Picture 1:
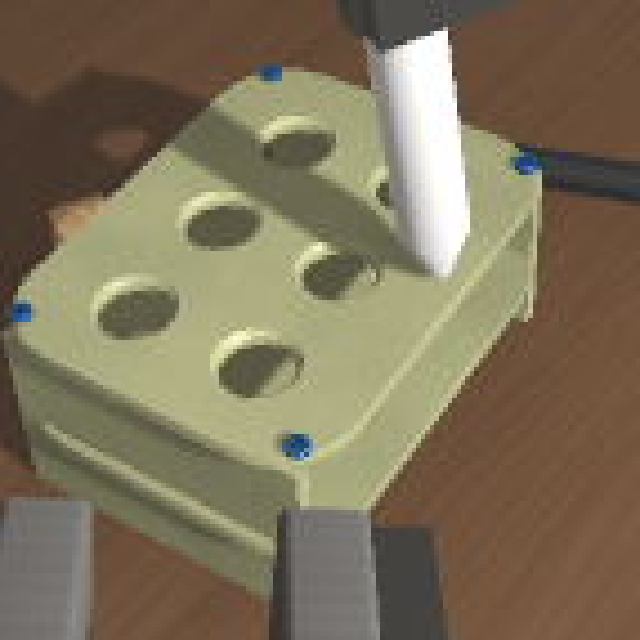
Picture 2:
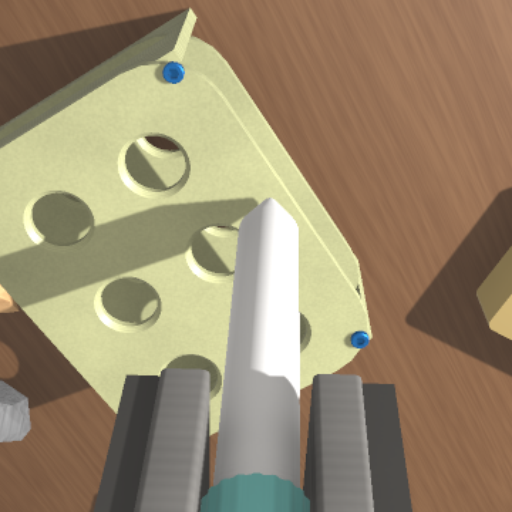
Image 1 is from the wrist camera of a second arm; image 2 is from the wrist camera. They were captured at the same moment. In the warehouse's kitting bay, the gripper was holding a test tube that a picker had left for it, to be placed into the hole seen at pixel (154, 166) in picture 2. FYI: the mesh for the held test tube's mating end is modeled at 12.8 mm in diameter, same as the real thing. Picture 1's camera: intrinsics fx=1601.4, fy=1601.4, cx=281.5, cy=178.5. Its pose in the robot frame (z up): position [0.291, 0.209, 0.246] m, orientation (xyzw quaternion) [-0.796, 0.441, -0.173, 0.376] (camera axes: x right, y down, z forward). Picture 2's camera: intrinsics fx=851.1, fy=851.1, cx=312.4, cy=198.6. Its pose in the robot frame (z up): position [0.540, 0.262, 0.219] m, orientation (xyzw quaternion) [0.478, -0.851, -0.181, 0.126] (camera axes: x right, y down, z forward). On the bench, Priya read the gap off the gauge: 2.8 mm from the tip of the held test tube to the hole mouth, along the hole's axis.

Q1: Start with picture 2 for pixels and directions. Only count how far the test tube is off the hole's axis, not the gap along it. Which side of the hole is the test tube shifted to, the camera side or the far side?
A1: The far side, 3.4 mm.
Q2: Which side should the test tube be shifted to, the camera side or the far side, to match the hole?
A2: The camera side, 3.4 mm.
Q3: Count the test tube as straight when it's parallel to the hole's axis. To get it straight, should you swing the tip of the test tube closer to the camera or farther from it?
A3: farther
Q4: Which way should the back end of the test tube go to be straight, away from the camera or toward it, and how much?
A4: Toward the camera, 6 degrees.
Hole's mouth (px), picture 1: (411, 185)
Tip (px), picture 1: (440, 272)
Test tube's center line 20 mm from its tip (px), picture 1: (428, 191)
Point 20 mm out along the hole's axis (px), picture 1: (411, 103)
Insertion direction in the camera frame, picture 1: [0.06, 0.75, 0.66]
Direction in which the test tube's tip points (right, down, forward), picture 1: [0.17, 0.72, 0.67]
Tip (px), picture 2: (269, 204)
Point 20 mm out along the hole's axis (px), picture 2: (141, 205)
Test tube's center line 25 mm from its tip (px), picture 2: (266, 270)
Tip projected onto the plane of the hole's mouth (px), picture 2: (269, 198)
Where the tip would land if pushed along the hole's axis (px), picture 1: (440, 283)
